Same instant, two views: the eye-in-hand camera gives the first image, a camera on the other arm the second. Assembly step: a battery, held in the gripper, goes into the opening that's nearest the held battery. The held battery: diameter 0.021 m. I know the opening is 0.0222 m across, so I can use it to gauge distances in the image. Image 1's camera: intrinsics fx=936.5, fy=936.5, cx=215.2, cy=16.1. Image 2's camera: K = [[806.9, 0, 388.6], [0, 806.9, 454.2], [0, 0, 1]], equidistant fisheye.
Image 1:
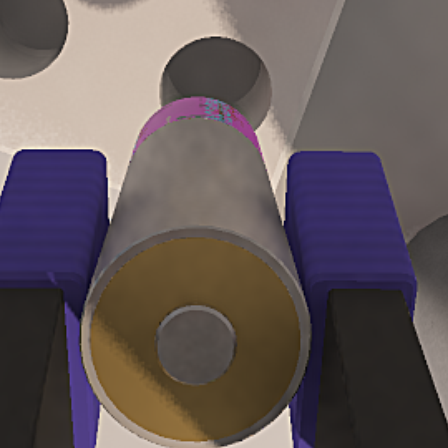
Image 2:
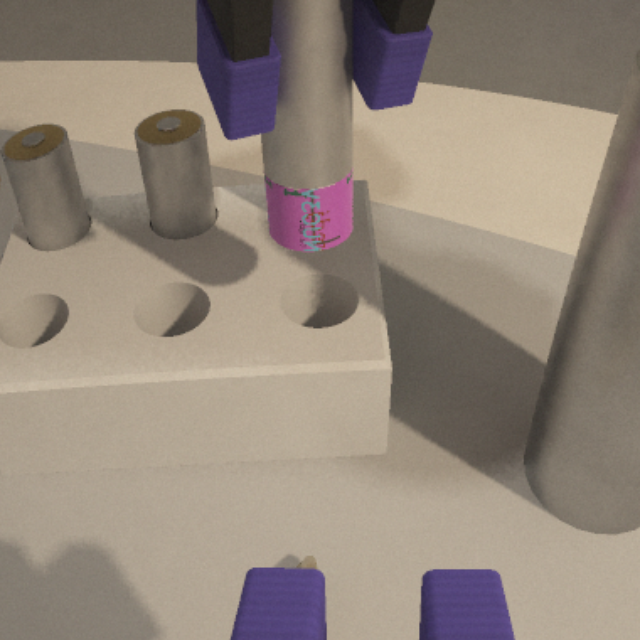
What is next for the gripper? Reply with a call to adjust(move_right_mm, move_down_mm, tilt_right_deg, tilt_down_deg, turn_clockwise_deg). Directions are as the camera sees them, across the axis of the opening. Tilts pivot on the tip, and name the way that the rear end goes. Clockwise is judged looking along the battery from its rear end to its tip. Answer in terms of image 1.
adjust(3.4, -4.8, 0, 3, 0)
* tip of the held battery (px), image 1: [197, 159]
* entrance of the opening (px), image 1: [215, 92]
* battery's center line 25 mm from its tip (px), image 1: [196, 201]
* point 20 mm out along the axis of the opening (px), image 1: [217, 115]
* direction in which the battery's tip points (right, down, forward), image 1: [-0.02, -0.08, 1.00]
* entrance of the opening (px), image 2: [319, 300]
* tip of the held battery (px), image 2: [311, 227]
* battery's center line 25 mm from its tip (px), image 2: [307, 141]
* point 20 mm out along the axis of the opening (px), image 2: [317, 245]
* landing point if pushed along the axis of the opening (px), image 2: [314, 314]
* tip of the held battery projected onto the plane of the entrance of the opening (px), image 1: [198, 116]
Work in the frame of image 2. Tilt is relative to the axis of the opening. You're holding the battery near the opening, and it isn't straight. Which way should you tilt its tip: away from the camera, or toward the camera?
away
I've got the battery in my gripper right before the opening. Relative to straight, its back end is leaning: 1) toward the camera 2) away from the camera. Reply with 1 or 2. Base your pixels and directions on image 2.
2
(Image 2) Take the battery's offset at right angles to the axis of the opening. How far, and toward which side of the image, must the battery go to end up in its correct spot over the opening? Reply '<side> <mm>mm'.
right 1.6mm
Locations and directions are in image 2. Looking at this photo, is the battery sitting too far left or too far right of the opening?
It's sitting too far left.
